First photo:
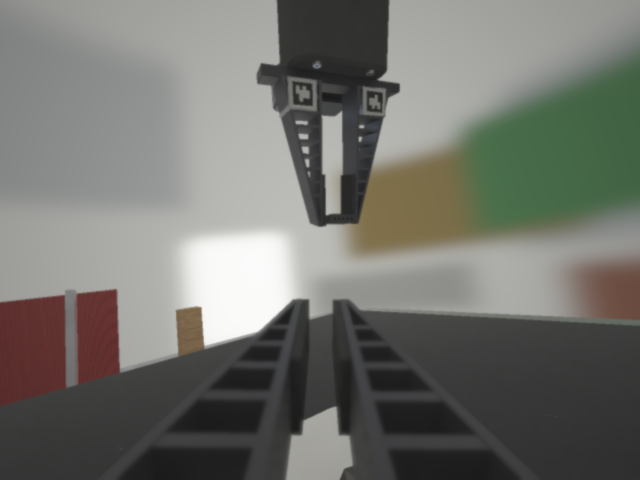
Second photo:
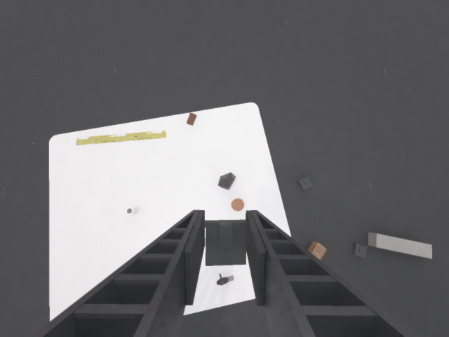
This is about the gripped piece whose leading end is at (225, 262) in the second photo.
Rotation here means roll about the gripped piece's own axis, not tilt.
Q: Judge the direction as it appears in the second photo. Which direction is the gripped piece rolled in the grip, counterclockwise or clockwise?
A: Counterclockwise
